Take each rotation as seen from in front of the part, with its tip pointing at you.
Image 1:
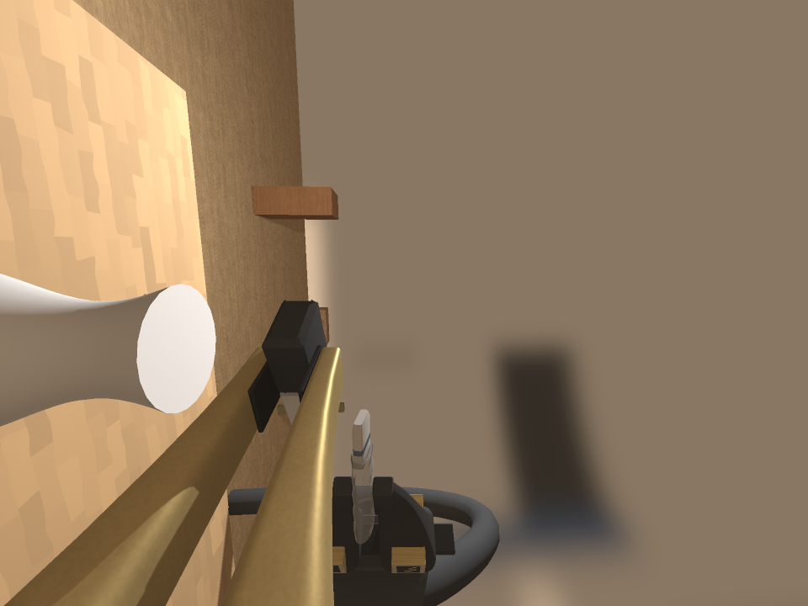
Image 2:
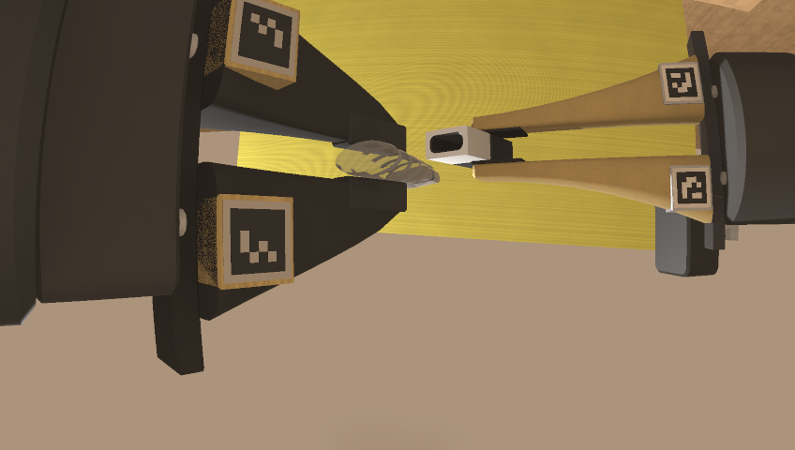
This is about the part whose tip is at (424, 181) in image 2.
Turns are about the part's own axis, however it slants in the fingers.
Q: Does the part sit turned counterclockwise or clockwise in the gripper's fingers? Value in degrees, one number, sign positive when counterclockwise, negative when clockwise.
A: -9.5

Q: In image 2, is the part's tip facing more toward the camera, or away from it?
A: Away

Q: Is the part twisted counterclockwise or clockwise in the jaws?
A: Clockwise
